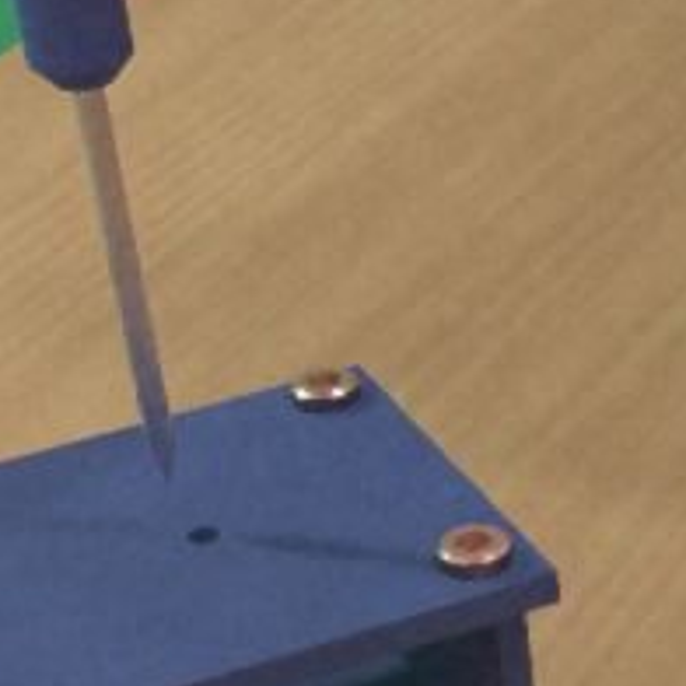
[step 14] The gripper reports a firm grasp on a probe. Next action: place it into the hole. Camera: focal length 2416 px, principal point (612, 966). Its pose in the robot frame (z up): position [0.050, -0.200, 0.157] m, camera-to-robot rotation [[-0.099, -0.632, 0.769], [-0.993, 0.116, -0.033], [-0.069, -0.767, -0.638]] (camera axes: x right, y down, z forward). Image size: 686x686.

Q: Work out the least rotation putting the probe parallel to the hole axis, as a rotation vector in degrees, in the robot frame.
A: [0, 0, 0]
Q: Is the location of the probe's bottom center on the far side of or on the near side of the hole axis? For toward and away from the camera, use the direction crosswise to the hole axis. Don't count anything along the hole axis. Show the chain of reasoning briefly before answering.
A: Bottom at (169, 481), hole at (203, 535)
Gap along the axis ≈ 4.9 mm
Pushed straight in, it lands at (178, 528)
Its miss has a component of 10.6 px to the far side
Scale that way ≈ 5.28 px/mm
Offset = 10.6 / 5.28 = 2.0 mm
Answer: far side
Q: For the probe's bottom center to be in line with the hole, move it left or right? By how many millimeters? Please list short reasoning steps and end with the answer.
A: Bottom at (169, 481), hole at (203, 535)
Gap along the axis ≈ 4.9 mm
Pushed straight in, it lands at (178, 528)
Its miss has a component of 22.8 px left
Scale that way ≈ 11.0 px/mm
Offset = 22.8 / 11.0 = 2.1 mm
Answer: 2.1 mm right
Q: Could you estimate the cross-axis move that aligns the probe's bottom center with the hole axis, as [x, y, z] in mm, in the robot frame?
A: [-1.7, -2.3, 0.0]
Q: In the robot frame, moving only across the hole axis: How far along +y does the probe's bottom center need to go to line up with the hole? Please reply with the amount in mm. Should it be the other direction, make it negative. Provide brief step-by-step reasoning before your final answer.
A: Move right ≈ 2.1 mm, along [0.13, -0.99, 0.00]
Move to the far side ≈ -2.0 mm, along [0.99, 0.13, 0.00]
y: 2.1 × -0.99 + -2.0 × 0.13 = -2.3 mm
Answer: -2.3
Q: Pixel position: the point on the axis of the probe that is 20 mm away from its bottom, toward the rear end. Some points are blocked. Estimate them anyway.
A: (125, 272)
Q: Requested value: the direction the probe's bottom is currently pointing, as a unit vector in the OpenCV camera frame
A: [0.07, 0.77, 0.64]
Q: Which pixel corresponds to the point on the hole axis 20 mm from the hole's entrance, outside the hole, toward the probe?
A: (162, 330)
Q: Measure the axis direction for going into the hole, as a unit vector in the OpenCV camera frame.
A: [0.07, 0.77, 0.64]
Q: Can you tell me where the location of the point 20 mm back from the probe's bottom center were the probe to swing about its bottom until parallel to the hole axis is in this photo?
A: (125, 272)
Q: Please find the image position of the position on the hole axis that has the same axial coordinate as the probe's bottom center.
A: (193, 487)
